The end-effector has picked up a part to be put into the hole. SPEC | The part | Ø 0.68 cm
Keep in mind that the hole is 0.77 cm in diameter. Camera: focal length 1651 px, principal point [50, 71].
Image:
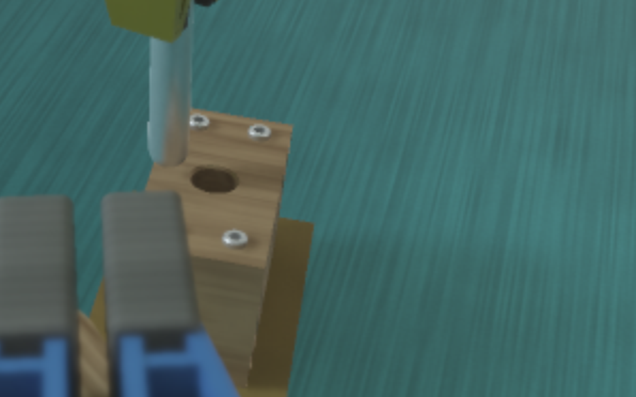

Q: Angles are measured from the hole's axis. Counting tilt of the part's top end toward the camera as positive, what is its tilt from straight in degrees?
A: 4°
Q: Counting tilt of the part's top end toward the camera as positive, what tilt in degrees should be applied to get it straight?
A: -4°
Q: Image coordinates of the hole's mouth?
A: [213, 178]
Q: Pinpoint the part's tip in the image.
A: [168, 163]
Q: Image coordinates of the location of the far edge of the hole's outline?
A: [215, 166]
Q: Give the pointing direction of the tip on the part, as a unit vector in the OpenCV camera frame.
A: [0.02, 0.83, 0.56]
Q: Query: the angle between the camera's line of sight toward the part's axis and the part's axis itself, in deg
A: 53
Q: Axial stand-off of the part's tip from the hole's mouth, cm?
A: 0.22 cm
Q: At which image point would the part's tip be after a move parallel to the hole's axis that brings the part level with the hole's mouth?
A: [167, 174]
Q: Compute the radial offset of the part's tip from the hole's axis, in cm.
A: 0.80
